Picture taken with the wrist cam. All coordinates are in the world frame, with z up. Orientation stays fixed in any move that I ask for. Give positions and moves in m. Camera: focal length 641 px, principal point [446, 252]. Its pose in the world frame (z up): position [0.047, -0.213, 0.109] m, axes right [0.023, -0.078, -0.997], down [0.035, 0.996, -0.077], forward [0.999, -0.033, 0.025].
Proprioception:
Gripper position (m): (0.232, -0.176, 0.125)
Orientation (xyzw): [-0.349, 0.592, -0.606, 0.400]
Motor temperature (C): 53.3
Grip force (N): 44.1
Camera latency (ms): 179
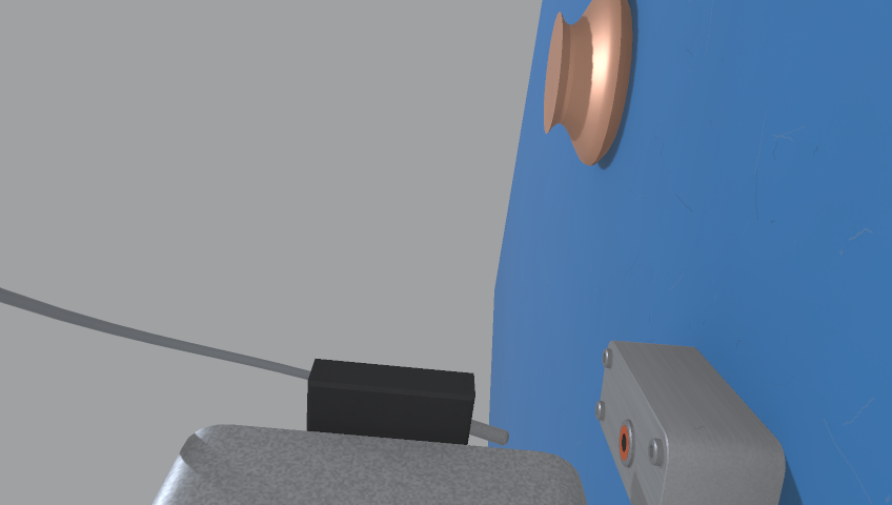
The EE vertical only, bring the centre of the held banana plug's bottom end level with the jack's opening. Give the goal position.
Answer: (0.232, -0.176, 0.095)
